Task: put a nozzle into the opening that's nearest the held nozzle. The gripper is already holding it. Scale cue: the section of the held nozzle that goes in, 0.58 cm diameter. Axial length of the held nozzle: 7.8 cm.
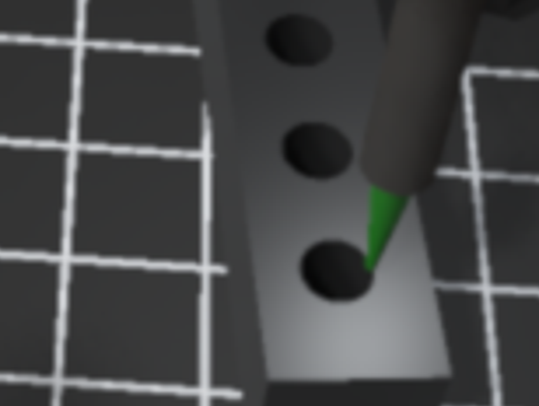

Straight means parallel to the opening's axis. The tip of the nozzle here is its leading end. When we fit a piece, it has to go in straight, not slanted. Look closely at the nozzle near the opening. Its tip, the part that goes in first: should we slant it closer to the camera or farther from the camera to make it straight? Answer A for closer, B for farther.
B

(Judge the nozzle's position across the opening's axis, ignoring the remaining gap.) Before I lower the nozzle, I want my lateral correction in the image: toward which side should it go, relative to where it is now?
The left.
